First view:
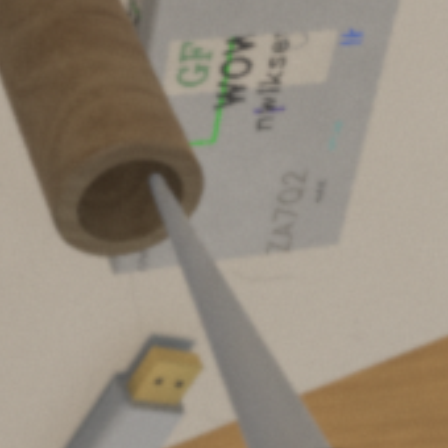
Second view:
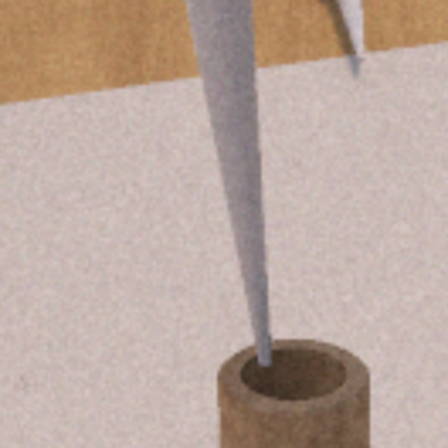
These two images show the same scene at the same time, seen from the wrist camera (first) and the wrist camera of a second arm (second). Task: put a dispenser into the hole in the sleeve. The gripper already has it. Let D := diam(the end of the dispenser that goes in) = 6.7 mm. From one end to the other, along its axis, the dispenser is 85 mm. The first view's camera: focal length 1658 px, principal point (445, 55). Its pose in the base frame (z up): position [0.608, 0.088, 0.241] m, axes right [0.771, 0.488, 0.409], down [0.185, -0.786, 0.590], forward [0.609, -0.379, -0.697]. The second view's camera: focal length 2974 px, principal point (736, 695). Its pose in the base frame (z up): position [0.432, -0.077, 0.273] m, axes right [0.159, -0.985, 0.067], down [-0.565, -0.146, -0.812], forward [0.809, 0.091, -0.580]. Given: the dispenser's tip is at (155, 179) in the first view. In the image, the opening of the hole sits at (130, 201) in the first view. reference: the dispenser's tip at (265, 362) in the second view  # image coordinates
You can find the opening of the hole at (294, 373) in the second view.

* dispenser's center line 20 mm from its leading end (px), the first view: (217, 307)
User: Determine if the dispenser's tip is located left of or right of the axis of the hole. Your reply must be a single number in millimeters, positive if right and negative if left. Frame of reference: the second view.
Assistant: -3
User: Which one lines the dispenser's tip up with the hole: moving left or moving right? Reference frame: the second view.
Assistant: right
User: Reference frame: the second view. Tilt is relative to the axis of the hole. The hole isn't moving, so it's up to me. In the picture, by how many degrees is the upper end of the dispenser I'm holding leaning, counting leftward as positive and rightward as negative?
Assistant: 4.9°
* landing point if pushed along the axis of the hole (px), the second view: (265, 364)
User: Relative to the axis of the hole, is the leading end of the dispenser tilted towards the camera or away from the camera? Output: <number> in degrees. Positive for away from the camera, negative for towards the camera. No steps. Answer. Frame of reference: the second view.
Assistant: 1.0
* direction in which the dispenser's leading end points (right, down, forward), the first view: [-0.41, -0.52, 0.75]
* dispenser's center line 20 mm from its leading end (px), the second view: (242, 185)
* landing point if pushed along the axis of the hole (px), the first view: (154, 178)
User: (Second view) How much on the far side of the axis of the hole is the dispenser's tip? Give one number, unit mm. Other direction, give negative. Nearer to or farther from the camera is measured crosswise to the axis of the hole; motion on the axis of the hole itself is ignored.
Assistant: 2
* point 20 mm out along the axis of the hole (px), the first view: (191, 344)
